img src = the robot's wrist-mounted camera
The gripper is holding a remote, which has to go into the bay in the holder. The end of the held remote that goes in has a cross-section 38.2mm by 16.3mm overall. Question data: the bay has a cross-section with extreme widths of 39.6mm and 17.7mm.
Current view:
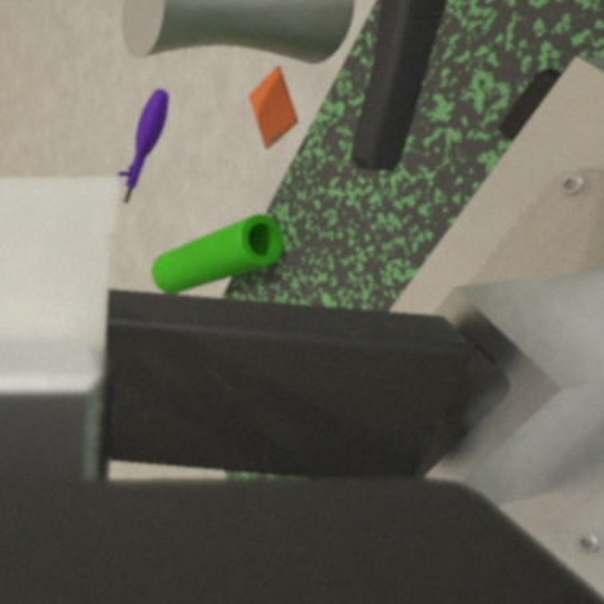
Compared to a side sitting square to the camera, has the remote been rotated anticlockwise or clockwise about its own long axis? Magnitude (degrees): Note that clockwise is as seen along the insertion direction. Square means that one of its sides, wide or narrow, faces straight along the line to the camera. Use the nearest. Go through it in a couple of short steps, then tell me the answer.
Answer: Across its tip, its midline runs from (396, 466) to (458, 331)
Square to the camera, that would run from (418, 484) to (432, 321)
So it's rolled about 32° clockwise
Answer: clockwise, 32°
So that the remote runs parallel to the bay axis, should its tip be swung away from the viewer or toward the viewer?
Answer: away
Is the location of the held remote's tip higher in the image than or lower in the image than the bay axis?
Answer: higher
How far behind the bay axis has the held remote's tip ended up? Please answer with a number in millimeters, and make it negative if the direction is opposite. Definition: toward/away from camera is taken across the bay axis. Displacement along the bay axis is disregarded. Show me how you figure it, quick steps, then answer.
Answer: Tip at (425, 403), bay at (431, 413)
Gap along the axis ≈ 5.7 mm
Pushed straight in, it lands at (444, 399)
Its miss has a component of 16.2 px toward the viewer
Scale that way ≈ 3.73 px/mm
Offset = 16.2 / 3.73 = 4.3 mm
Answer: -4.3
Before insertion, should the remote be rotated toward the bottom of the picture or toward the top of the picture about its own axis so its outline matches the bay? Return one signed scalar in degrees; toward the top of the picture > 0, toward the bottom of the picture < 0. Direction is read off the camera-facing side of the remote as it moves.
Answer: -16
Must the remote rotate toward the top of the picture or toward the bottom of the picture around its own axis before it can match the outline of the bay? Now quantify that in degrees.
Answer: down, 16°
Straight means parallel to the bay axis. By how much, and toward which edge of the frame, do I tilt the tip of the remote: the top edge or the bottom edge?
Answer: 15° toward the top edge
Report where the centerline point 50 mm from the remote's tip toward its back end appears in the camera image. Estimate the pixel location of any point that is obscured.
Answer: (205, 384)
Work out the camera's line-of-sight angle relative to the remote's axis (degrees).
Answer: 60°
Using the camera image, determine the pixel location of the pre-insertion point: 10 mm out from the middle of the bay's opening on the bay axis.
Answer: (398, 419)
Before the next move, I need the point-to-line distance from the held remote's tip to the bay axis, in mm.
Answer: 5.1 mm
